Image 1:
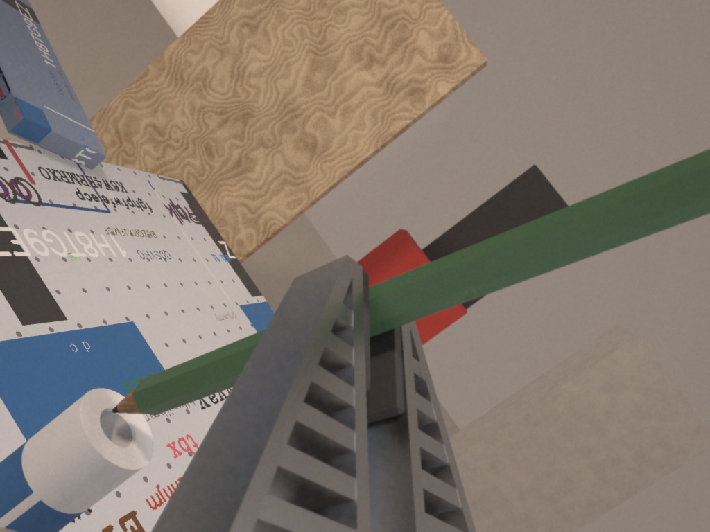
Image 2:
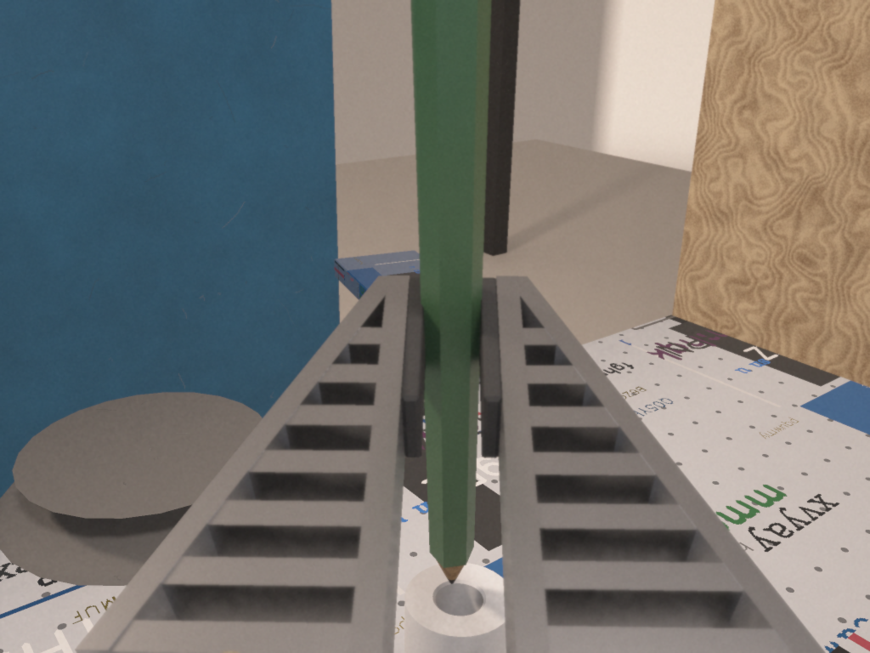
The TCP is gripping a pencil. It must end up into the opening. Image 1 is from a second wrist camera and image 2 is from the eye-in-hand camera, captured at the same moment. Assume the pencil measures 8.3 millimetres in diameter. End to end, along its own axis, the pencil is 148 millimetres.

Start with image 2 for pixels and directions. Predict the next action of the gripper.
Tilt the pencil's rear end 21° away from the camera, pivoting on its leading end. Move the pencil 1.5 mm right and 3.9 mm towards the camera. Then slide it straight in.
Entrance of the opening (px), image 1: [118, 427]
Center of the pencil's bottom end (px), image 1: [113, 410]
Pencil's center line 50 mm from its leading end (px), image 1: [285, 344]
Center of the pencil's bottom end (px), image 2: [451, 582]
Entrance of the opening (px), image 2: [459, 597]
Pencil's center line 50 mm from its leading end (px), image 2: [451, 409]
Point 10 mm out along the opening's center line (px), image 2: [461, 553]
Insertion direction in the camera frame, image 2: [-0.02, 0.93, 0.38]
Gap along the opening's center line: 0.3 mm
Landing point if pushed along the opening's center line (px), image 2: [451, 583]
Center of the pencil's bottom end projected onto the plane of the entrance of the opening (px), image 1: [112, 411]
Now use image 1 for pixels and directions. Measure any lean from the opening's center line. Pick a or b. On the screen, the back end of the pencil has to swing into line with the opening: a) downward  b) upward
b
